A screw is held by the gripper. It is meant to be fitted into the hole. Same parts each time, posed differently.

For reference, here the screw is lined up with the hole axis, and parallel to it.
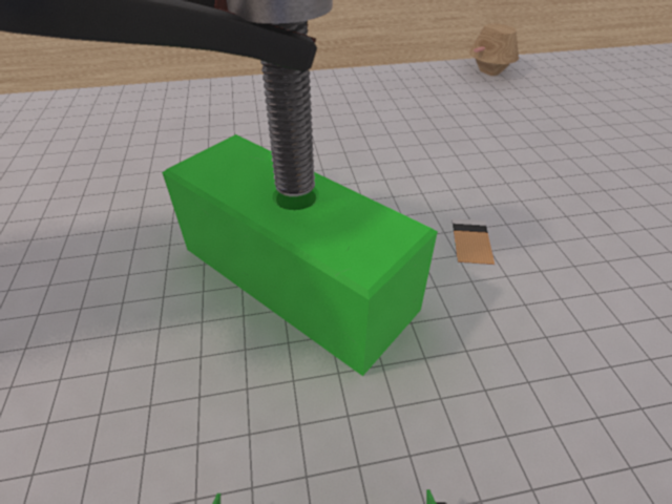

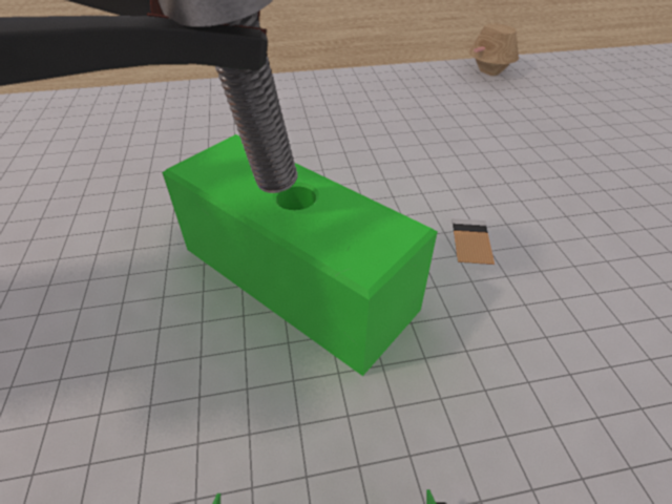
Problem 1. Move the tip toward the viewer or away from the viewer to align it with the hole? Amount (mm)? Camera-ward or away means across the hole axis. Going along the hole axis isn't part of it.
6 mm away
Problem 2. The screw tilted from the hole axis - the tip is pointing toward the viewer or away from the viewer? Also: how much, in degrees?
8° away
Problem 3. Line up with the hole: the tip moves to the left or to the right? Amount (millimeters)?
7 mm right
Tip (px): (277,179)

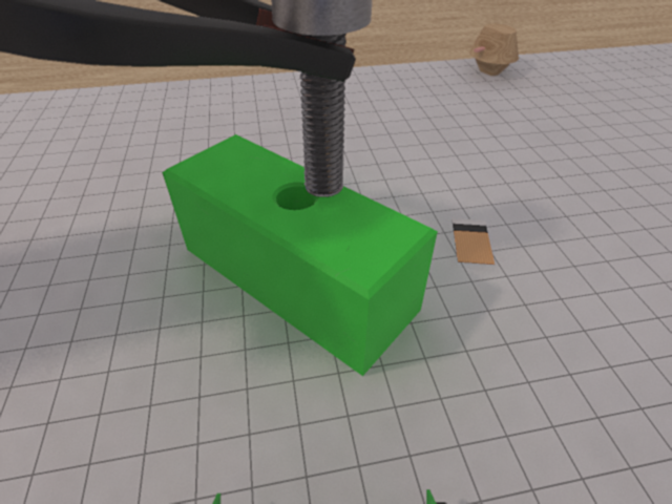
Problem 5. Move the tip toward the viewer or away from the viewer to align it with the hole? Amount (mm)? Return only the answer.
5 mm toward
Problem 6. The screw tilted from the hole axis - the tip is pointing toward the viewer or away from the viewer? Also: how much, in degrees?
1° away
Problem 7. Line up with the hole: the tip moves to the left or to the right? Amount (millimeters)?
12 mm left
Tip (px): (324,186)

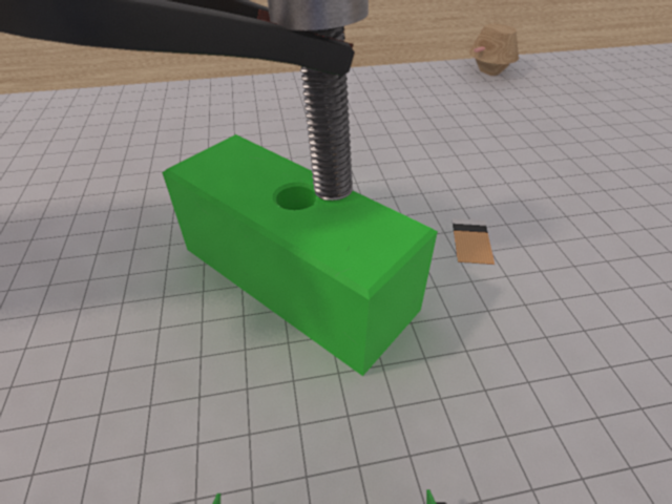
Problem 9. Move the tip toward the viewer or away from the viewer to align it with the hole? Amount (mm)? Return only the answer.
1 mm toward
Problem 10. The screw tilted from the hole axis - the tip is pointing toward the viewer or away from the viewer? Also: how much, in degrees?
3° toward
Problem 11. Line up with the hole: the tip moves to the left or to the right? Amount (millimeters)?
15 mm left
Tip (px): (333,190)

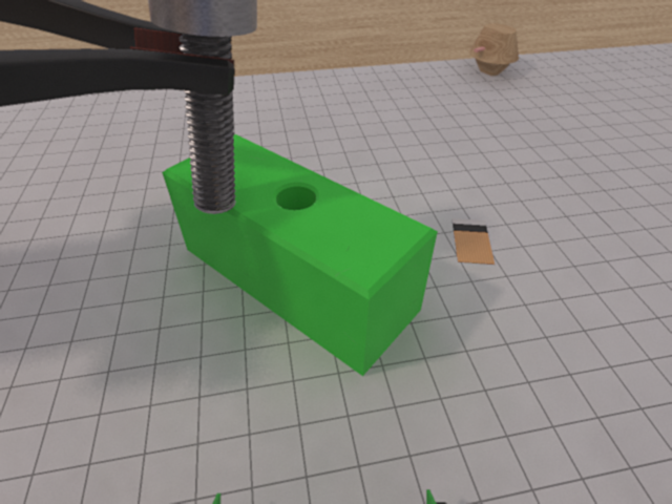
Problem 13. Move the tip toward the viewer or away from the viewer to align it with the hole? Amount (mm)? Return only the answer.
0 mm
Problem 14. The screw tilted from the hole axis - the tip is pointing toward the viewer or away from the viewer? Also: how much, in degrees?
4° toward
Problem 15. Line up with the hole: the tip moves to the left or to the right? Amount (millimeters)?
32 mm right
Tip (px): (214,203)

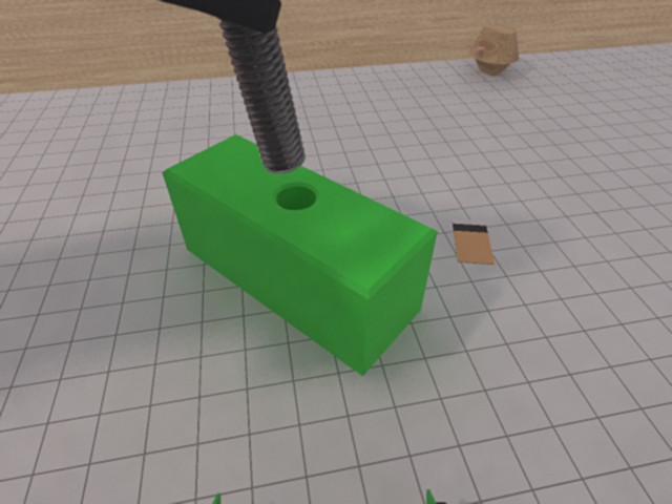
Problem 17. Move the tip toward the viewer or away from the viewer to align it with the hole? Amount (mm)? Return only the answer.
6 mm away
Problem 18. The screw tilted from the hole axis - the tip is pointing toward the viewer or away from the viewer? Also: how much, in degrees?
4° away
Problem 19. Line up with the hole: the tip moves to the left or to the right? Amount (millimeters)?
3 mm right
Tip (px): (284,161)

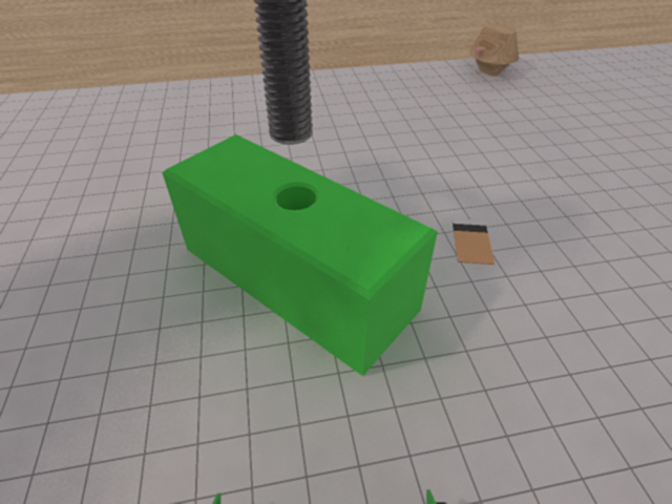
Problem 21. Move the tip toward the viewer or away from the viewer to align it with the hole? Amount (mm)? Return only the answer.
0 mm
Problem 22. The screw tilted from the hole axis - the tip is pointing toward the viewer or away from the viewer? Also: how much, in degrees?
0°
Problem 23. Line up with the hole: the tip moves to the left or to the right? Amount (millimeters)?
0 mm
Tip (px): (291,134)

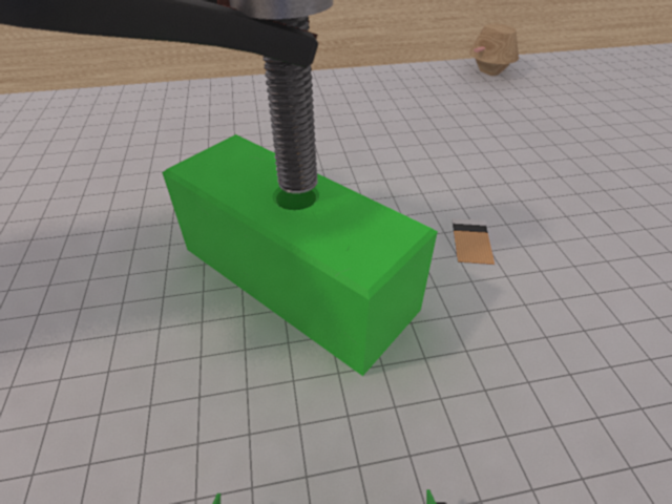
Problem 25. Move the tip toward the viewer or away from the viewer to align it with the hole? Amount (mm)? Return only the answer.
1 mm toward
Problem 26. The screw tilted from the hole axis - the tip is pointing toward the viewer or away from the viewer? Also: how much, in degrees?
1° toward
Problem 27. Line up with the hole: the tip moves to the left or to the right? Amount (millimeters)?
1 mm left
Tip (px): (298,183)
